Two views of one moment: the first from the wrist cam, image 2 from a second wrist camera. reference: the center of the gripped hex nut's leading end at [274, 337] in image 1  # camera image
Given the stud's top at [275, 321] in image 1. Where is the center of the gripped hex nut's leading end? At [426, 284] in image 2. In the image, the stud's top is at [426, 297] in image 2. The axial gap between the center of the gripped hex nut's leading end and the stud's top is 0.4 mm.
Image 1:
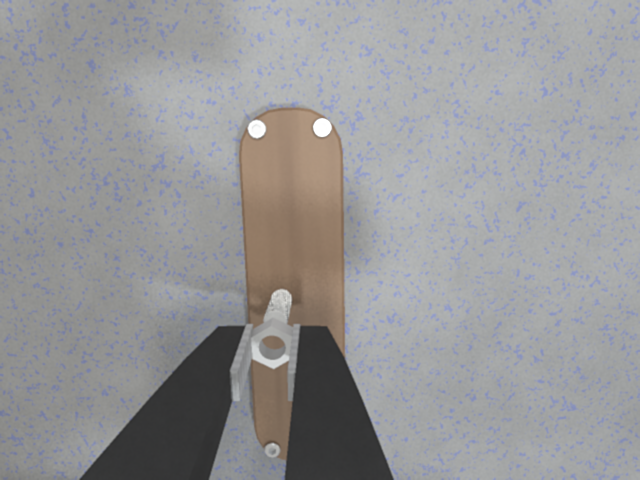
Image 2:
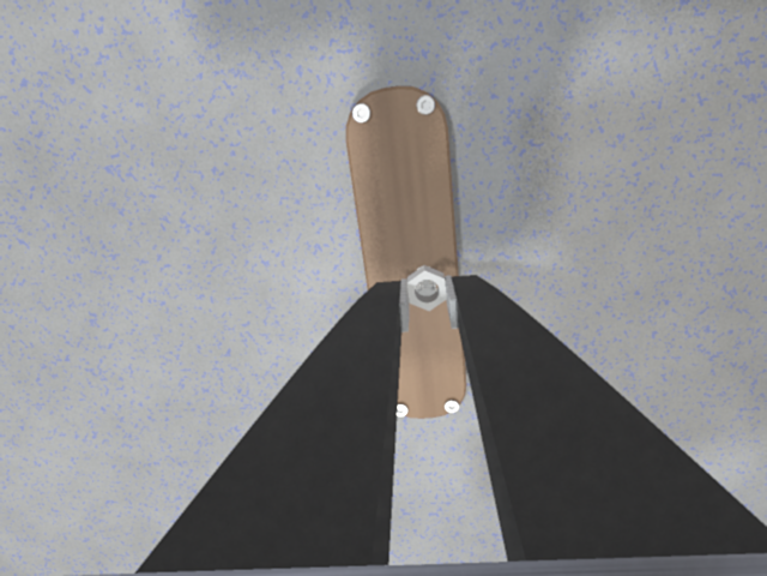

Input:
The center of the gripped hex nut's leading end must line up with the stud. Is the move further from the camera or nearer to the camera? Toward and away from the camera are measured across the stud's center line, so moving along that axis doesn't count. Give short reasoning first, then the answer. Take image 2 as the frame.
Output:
Image 2: leading end at [426, 284], stud at [426, 297]
Image 1: leading end at [274, 337], stud at [275, 321]
Let g be the gap along the axis, d the offset away from image 2's camera, and s the offset to the right in image 2
s ≈ 0.2 mm
In image 2 it looks -3.5 mm out along the axis: 0.4 g + 0.92 d = -3.5
In image 1 it looks 3.8 mm out along the axis: 0.39 g - 0.89 d + 0.25 s = 3.8
Solving: g = 0.5 mm, d = -4.0 mm
Answer: further
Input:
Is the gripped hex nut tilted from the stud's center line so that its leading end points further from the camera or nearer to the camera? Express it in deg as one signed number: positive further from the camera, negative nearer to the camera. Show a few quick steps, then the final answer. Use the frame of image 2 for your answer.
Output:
If it were straight, the gripped hex nut would be seen about 22° from end-on
It's seen about 19° from end-on
Its back end leans 22 - 19 = 3° nearer to the camera, so its leading end points further from the camera
Answer: 3
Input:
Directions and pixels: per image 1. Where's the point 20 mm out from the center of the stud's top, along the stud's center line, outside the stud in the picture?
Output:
[264, 359]
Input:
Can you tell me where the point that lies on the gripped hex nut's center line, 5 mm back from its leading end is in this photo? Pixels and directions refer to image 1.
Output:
[272, 347]
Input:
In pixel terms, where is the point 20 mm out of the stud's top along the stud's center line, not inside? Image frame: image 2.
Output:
[429, 332]
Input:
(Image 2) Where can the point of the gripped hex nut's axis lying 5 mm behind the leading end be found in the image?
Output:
[427, 291]
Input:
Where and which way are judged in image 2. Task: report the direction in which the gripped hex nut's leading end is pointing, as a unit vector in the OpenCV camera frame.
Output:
[0.05, -0.33, 0.94]
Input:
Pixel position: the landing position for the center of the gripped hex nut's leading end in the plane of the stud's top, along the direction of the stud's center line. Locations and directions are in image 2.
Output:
[426, 284]
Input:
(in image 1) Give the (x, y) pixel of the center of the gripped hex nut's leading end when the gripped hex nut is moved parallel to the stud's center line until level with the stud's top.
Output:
[274, 336]
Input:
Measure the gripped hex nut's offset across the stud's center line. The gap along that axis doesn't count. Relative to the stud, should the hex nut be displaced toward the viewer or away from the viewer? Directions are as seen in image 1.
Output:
Toward the viewer
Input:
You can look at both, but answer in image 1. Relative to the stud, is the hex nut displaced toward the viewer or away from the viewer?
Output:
Away from the viewer
